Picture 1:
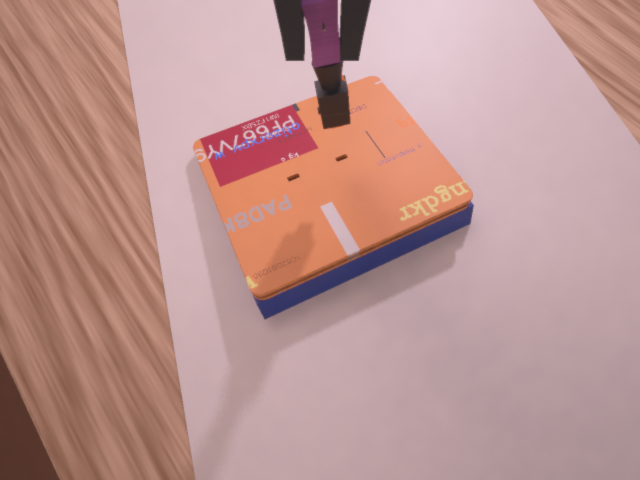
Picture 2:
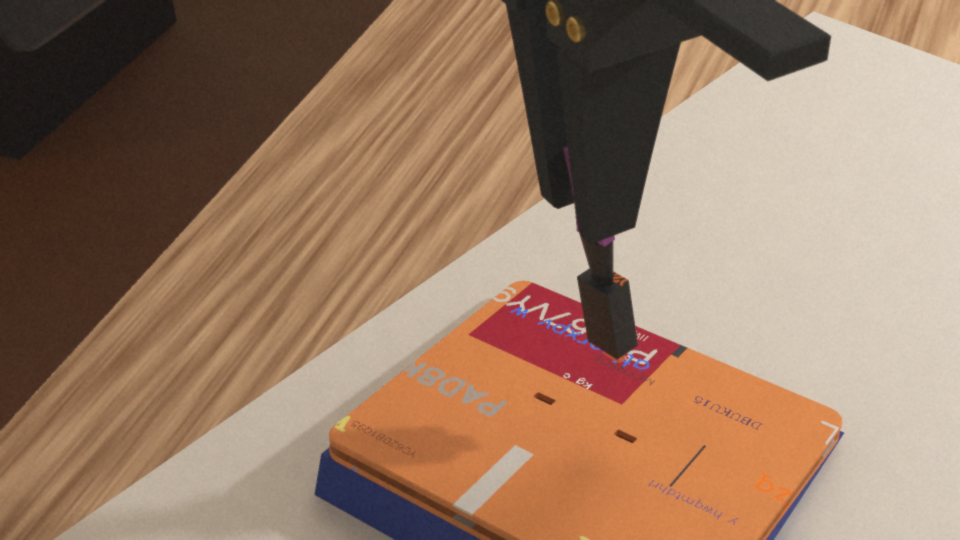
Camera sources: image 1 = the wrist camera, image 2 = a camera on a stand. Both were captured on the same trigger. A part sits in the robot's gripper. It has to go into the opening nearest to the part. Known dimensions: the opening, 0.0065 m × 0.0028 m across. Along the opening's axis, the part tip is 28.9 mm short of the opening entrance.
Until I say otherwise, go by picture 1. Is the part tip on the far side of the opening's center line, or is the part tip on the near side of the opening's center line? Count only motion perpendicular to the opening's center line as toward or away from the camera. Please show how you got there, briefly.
Picture 1: leading end at (336, 125), opening at (341, 157)
Picture 2: leading end at (614, 356), opening at (625, 436)
Let g be the gap along the axis, d the offset away from picture 1's camera, and s the offset to the right in picture 1
s ≈ -2.3 mm
In picture 1 it looks 14.4 mm out along the axis: 0.64 g + 0.77 d + 0.01 s = 14.4
In picture 2 it looks -5.6 mm across the axis (right is positive): 0.78 d + 0.63 s = -5.6
Solving: g = 28.9 mm, d = -5.3 mm
Answer: Near side
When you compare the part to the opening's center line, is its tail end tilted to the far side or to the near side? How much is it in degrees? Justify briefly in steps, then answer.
Leading end at (336, 125)
50 mm back along its center line: (324, 39)
If it were straight, that would be at (334, 16)
The difference has a component of 19.5 px to the near side
At about 1.88 px/mm, that's 19.5 / 1.88 = 10.4 mm
Its tail end leans asin(10.4 / 50) = 12° that way, so its leading end points to the far side
Answer: Near side, 12°
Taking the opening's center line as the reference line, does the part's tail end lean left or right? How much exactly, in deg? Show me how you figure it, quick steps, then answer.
Leading end at (336, 125)
50 mm back along its center line: (324, 39)
If it were straight, that would be at (334, 16)
The difference has a component of 9.7 px left
At about 3.03 px/mm, that's 9.7 / 3.03 = 3.2 mm
Its tail end leans asin(3.2 / 50) = 4° that way, so its leading end points right
Answer: Left, 4°
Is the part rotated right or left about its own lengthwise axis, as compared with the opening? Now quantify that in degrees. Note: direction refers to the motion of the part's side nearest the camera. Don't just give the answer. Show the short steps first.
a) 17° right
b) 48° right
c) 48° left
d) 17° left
Across its leading end, its midline runs from (329, 126) to (343, 123)
Matched to the opening, that would run from (330, 128) to (342, 122)
So it's rolled about 17° left
Answer: d
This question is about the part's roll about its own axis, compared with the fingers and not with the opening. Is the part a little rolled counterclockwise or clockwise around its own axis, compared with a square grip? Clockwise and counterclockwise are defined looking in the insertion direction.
Counterclockwise
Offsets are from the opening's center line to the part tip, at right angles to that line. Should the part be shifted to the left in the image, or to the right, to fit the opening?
It should be shifted to the right.
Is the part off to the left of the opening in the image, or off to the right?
It's off to the left.
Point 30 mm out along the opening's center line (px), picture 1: (341, 114)
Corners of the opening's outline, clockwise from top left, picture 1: (334, 158), (345, 153), (348, 157), (337, 162)
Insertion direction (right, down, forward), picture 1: [0.05, 0.48, 0.88]
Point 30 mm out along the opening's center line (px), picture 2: (636, 352)
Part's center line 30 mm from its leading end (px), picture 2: (601, 269)
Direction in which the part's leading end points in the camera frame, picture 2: [0.17, 0.79, 0.59]
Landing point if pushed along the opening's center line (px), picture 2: (605, 437)
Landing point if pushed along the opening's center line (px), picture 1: (337, 166)
